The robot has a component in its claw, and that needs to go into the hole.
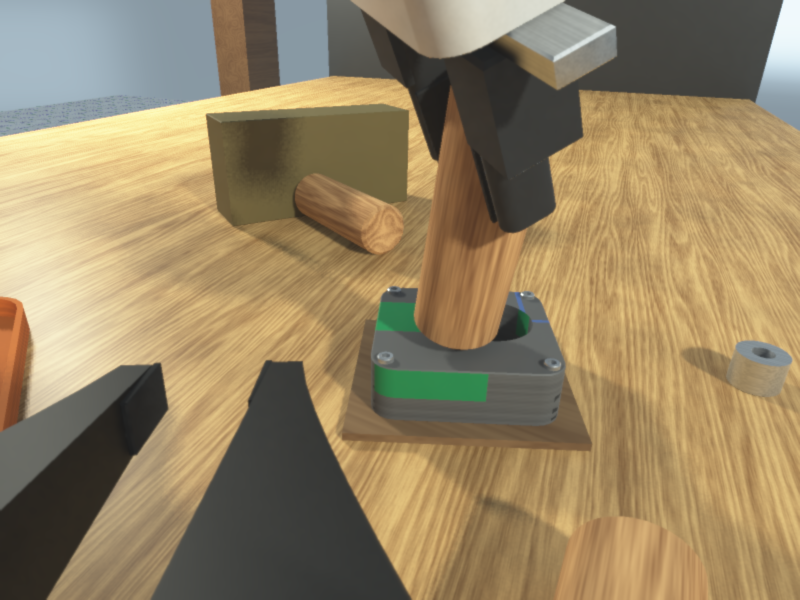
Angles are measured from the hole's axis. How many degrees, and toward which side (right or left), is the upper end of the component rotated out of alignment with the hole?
7° to the right
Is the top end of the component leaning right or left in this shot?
Right.
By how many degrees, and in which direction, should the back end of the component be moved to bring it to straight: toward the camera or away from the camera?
12°, away from the camera
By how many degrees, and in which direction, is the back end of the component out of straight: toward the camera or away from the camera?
12°, toward the camera
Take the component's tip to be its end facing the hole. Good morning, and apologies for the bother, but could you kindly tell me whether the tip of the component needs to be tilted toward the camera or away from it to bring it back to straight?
Toward
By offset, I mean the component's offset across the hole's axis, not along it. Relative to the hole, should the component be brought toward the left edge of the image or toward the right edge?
It should be brought toward the right edge.
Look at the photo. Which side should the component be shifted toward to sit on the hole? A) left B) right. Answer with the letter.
B
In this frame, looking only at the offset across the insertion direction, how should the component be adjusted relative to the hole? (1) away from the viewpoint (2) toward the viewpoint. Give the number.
1
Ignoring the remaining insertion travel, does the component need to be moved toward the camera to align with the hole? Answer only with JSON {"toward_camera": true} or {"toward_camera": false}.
{"toward_camera": false}
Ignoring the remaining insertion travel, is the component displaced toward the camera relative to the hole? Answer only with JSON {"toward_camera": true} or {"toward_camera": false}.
{"toward_camera": true}
